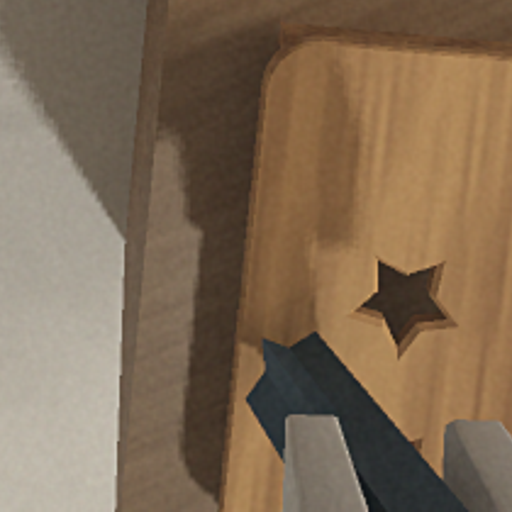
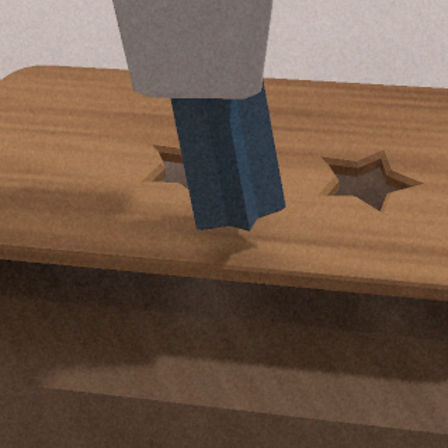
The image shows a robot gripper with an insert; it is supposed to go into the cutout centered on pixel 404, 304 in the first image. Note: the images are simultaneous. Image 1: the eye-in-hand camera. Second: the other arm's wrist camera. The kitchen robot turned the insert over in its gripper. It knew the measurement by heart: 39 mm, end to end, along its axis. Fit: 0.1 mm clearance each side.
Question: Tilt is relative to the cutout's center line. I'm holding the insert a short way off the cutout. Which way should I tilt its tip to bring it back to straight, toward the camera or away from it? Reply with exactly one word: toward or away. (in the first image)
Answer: toward
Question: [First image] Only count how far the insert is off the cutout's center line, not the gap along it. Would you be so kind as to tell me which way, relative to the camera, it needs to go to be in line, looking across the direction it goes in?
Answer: Toward the camera
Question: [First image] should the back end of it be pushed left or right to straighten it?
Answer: left
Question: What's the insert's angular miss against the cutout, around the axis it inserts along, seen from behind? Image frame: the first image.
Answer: 3 degrees counterclockwise
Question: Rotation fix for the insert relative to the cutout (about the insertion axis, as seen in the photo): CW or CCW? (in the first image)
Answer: CW
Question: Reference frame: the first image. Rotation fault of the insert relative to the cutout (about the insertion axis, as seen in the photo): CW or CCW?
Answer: CCW
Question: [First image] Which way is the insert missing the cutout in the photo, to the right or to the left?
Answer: It's missing it to the left.
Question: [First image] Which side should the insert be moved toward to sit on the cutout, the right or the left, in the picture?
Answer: right
